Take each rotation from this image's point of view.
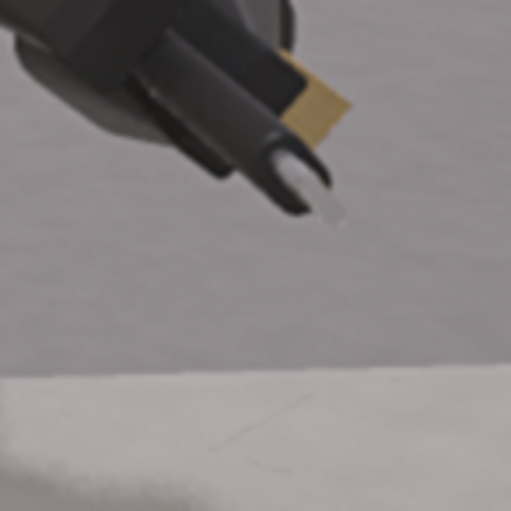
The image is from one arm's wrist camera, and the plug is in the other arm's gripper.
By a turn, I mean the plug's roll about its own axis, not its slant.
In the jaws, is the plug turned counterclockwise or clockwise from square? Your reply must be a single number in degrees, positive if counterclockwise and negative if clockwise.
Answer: -10
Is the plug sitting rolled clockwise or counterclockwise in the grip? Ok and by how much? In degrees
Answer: 10° clockwise
